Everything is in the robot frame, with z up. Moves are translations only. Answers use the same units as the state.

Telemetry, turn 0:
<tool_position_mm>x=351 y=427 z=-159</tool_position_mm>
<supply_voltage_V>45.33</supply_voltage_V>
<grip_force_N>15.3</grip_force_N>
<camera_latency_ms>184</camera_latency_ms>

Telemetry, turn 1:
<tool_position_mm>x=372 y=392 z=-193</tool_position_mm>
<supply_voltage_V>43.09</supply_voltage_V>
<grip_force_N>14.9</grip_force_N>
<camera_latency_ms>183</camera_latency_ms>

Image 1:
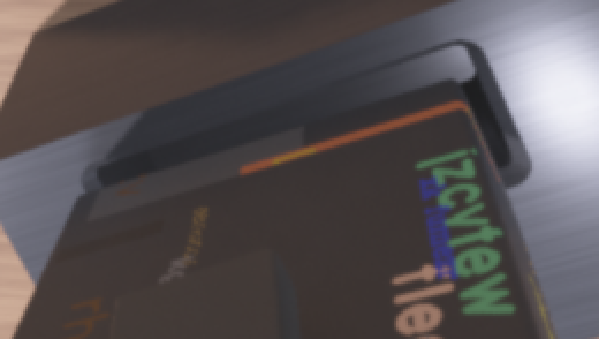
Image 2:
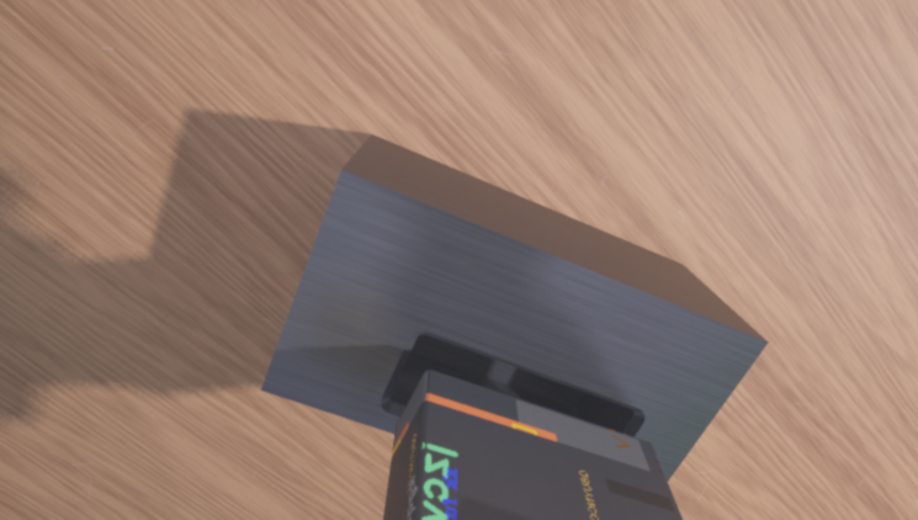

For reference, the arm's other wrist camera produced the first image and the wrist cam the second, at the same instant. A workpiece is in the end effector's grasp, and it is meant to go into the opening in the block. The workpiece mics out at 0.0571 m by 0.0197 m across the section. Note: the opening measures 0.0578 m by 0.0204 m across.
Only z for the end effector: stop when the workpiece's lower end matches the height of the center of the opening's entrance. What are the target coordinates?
x=372 y=392 z=-199

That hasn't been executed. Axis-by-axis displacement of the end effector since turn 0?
x=21 y=-35 z=-34
